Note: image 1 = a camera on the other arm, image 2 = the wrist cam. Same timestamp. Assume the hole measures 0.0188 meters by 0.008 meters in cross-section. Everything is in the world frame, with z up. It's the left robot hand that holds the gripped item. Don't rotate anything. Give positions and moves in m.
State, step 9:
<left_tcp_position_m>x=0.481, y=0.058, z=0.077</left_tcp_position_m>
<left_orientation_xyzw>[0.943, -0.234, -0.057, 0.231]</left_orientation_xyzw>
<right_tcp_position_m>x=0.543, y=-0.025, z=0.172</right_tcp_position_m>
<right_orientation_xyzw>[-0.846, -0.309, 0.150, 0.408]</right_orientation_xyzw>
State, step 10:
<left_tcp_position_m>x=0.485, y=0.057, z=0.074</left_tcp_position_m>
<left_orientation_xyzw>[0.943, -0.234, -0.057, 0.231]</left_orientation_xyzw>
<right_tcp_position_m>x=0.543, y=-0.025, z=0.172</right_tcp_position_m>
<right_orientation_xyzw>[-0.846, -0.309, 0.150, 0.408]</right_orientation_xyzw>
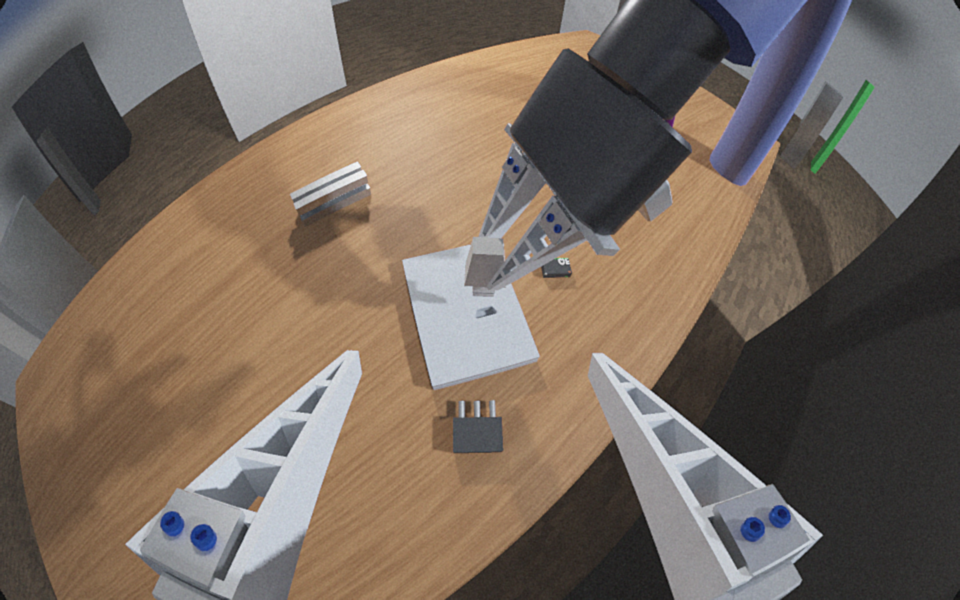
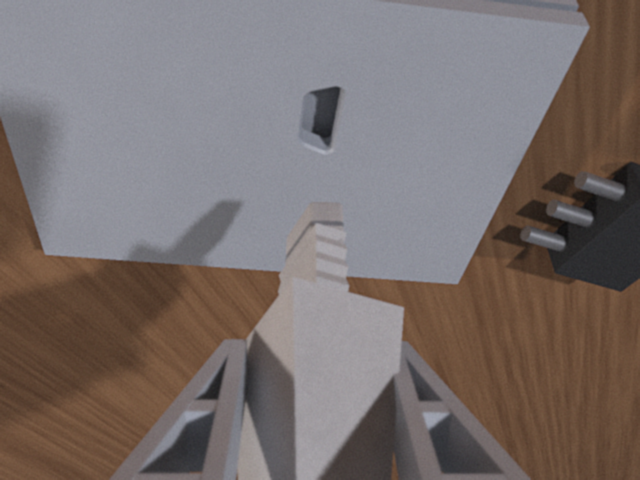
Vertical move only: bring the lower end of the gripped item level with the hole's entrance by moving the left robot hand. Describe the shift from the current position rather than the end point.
x=0.000, y=0.000, z=-0.029
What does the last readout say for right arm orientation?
[-0.846, -0.309, 0.150, 0.408]
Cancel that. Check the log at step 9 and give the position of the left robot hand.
x=0.481, y=0.058, z=0.077
